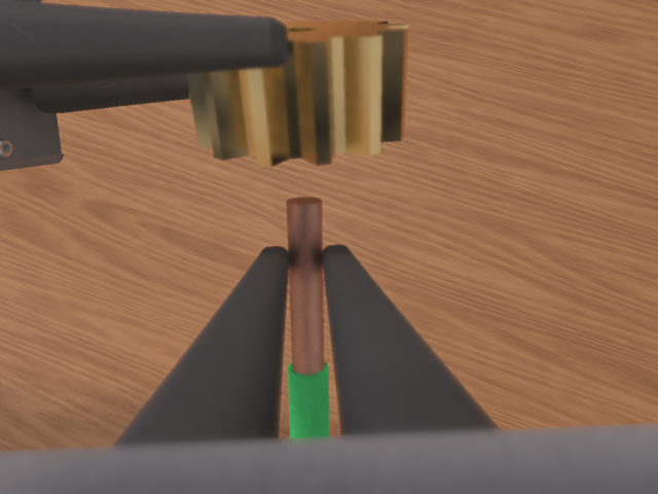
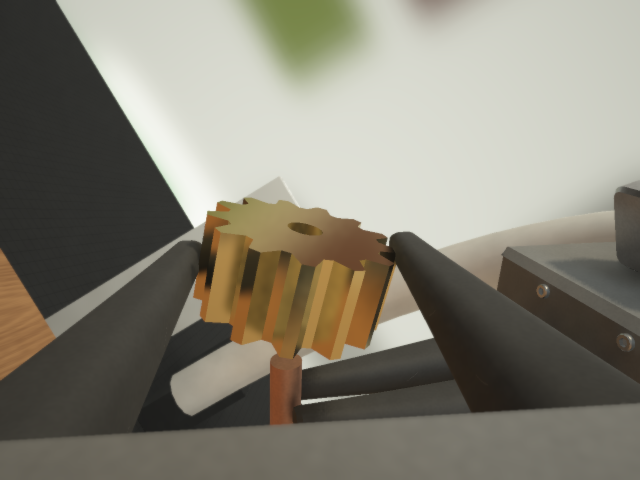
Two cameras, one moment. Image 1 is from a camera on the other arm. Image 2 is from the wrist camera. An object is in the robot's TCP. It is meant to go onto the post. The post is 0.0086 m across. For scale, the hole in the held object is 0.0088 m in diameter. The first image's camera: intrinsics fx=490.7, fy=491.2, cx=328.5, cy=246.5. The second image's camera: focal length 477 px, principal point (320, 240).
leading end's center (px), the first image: (302, 131)
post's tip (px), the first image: (304, 200)
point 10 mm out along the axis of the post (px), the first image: (303, 158)
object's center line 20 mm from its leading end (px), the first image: (296, 37)
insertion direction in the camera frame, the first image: [0.01, 0.95, 0.31]
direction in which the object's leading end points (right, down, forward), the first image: [0.04, 0.87, 0.48]
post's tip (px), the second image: (286, 360)
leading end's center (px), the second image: (286, 306)
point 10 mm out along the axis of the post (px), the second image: (286, 327)
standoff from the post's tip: 16.0 mm
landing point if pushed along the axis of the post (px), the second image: (286, 360)
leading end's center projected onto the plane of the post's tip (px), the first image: (304, 200)
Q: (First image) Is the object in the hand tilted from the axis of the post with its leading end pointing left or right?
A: right
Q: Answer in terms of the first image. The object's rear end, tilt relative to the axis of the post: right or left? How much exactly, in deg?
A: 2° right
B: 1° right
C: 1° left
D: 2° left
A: D
